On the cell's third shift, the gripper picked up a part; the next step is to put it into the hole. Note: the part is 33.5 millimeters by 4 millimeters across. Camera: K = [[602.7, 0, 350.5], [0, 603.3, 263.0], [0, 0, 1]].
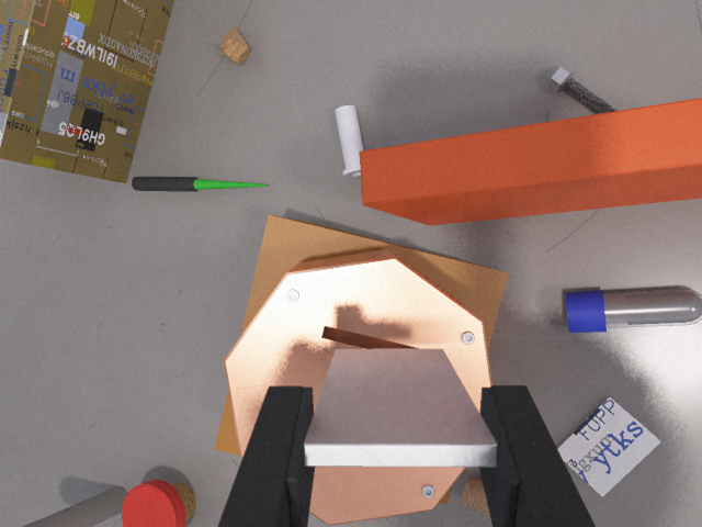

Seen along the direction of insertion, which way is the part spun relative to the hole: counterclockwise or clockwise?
It's spun counterclockwise.
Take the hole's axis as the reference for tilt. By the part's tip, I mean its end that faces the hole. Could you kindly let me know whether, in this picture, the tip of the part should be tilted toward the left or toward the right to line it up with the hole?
The tip should be tilted toward the left.
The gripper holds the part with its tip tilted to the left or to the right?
The tip is tilted to the right.
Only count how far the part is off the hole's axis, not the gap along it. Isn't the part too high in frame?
Yes
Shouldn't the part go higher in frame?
No
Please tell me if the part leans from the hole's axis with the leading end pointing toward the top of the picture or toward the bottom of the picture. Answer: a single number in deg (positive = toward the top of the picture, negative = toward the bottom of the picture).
-1
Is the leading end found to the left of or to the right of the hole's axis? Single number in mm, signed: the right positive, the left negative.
5.3
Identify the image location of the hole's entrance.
(370, 343)
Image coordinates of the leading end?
(389, 354)
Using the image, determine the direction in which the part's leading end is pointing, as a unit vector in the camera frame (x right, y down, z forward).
[0.04, -0.05, 1.00]
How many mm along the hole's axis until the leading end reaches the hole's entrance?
Hard to tell from nearly end-on: about 11 to 34 mm. A look from the side would settle it.
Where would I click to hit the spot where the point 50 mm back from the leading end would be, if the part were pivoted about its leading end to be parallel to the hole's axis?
(402, 404)
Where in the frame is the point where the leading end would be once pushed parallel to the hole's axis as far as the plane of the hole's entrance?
(385, 340)
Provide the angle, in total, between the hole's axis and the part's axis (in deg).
3°
